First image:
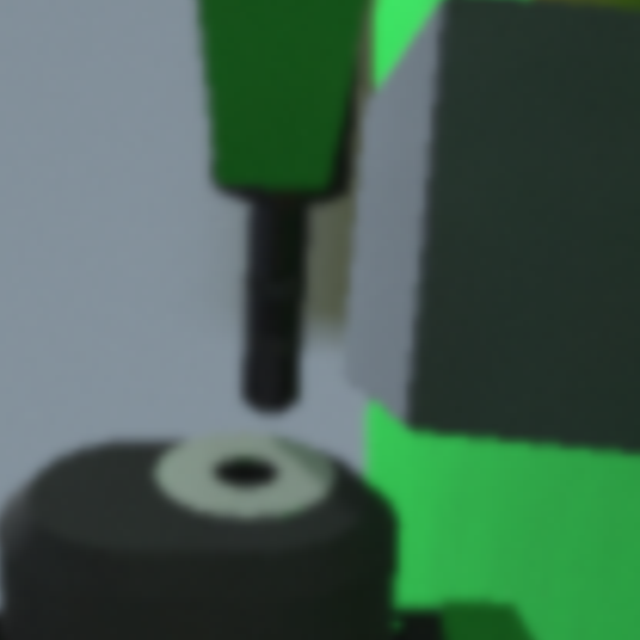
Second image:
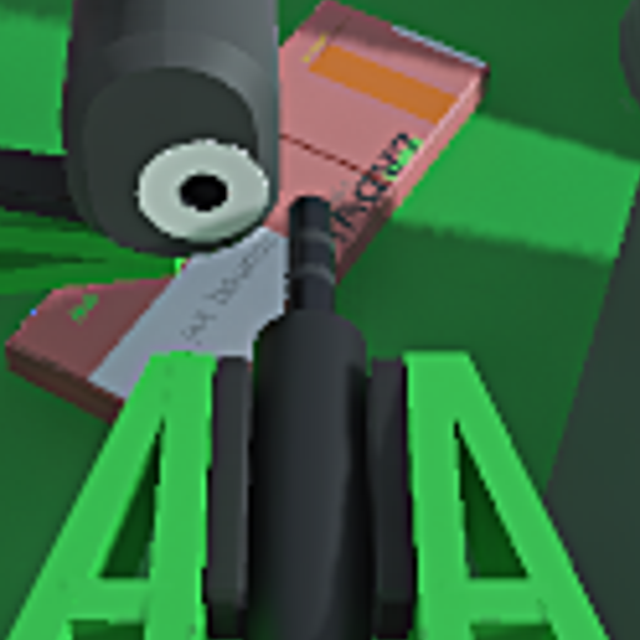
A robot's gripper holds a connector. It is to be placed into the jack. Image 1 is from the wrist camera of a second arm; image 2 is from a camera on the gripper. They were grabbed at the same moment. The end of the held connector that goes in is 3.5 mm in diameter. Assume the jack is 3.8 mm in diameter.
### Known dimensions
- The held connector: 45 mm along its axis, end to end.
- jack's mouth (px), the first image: (245, 473)
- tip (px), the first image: (269, 405)
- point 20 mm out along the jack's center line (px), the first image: (250, 121)
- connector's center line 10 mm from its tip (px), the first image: (277, 247)
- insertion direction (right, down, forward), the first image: [0.00, 0.82, 0.57]
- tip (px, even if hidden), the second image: (310, 207)
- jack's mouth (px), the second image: (202, 192)
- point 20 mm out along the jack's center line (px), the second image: (201, 395)
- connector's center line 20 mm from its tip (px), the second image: (309, 415)
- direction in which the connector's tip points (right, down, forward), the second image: [0.01, -0.78, 0.62]
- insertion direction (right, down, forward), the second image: [-0.03, -0.76, 0.64]
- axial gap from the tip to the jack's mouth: 0.2 mm
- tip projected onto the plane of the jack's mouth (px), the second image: (310, 205)
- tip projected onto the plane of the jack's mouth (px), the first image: (269, 408)
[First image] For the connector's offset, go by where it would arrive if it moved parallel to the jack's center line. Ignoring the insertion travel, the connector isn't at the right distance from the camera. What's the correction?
Bring it closer to the camera.
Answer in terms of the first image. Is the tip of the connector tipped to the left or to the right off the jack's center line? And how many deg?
1.6° left
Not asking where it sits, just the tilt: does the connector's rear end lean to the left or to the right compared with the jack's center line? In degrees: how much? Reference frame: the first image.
1.6° right
